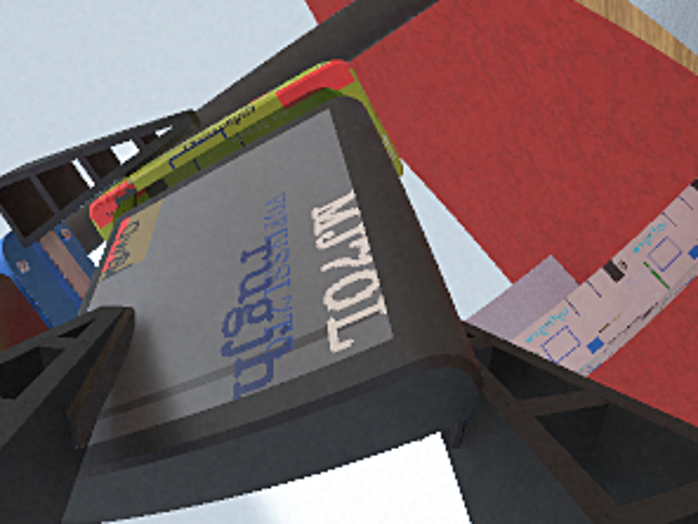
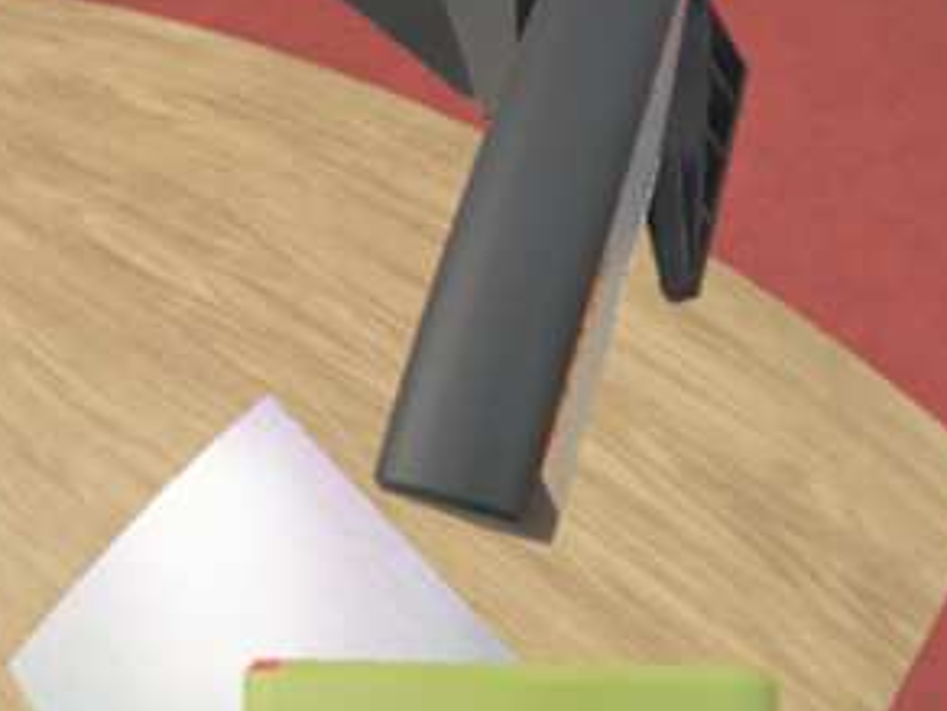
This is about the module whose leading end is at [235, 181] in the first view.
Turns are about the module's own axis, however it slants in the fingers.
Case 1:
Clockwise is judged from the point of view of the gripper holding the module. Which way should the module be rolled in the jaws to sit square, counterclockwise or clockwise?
clockwise
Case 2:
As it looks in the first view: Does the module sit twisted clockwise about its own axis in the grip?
no
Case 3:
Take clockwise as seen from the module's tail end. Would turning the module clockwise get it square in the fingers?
yes
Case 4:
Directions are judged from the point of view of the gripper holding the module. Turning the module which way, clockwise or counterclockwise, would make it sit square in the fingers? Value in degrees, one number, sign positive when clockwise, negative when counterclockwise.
31
